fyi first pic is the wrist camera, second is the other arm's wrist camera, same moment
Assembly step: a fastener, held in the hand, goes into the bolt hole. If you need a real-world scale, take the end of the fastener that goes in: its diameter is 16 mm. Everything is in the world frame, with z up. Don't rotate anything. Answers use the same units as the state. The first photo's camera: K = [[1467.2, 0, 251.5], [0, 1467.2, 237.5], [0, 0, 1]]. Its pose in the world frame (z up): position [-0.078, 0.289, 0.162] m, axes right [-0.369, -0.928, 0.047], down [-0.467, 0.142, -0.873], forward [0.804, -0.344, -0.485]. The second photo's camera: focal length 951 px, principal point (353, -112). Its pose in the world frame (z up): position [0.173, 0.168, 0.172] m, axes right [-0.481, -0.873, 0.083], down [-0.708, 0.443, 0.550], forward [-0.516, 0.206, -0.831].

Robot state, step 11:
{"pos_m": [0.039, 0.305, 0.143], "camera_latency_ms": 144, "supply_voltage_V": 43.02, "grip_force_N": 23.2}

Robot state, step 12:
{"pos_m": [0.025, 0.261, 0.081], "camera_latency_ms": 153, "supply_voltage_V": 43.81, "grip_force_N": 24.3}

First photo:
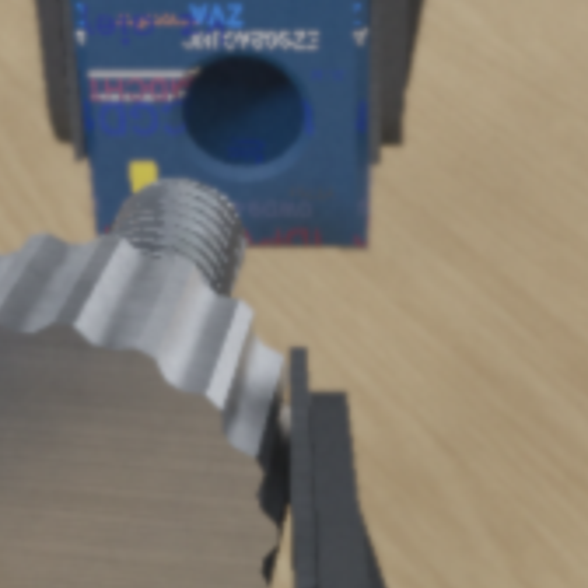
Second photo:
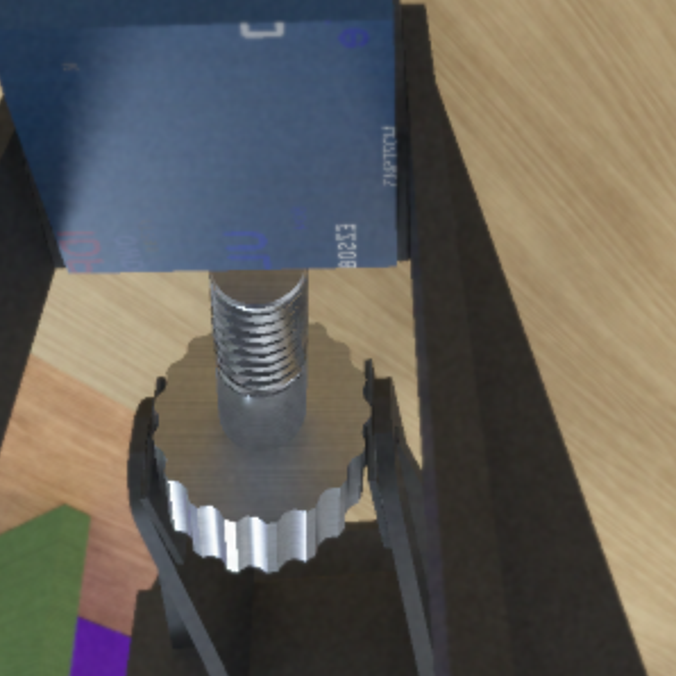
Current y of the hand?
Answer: 0.261 m
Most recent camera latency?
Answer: 153 ms
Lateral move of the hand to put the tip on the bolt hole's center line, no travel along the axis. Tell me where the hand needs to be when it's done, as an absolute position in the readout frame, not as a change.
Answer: [0.023, 0.257, 0.082]
